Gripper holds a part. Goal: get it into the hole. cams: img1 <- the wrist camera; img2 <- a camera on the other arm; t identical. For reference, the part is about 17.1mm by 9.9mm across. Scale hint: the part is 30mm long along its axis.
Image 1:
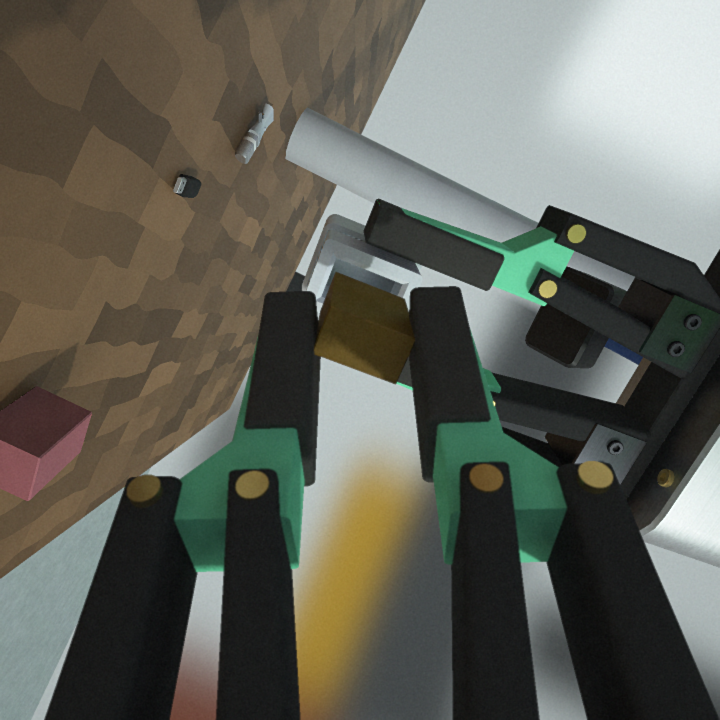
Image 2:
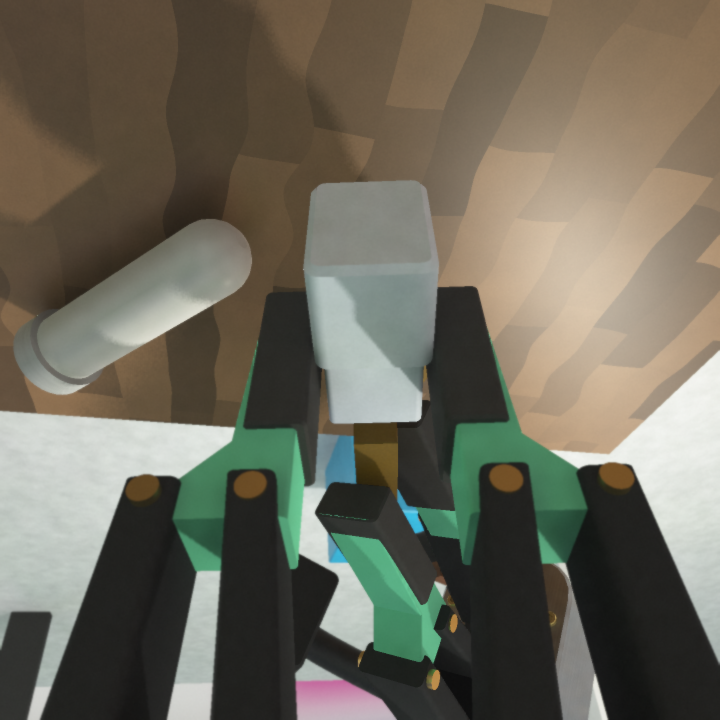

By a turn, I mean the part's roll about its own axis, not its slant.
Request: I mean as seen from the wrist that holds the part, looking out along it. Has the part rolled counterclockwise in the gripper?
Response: no
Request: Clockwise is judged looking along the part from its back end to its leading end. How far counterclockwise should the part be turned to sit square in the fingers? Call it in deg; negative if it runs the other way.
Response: 24
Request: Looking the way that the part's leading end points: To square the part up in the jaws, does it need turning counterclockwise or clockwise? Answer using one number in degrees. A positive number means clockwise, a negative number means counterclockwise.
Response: -24
